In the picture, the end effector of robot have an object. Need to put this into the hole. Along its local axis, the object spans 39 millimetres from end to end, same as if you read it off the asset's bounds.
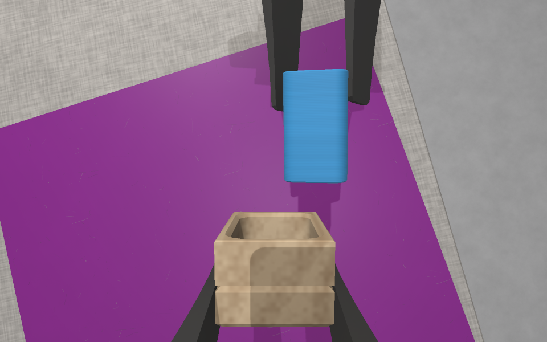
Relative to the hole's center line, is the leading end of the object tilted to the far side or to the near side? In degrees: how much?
far side, 4.7°

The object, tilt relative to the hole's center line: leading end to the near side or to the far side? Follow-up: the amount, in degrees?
far side, 4.7°

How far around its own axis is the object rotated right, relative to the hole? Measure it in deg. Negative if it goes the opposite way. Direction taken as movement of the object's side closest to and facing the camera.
-10.8

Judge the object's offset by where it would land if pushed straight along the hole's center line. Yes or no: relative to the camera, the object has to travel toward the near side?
Yes

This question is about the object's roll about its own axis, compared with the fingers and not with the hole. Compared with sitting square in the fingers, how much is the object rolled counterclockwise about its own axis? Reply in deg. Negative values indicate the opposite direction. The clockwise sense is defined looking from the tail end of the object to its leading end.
27.9

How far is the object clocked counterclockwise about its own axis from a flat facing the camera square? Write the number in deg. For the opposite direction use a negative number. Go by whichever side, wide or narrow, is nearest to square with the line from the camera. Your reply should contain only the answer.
-4.4

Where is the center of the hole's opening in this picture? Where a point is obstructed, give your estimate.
(274, 223)

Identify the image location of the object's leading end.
(318, 175)

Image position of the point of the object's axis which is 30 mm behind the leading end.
(318, 98)

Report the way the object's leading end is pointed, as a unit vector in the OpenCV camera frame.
[0.02, 0.99, 0.15]

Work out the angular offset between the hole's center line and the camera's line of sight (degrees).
79.0°

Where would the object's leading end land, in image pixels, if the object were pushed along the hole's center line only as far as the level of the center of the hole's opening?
(318, 207)
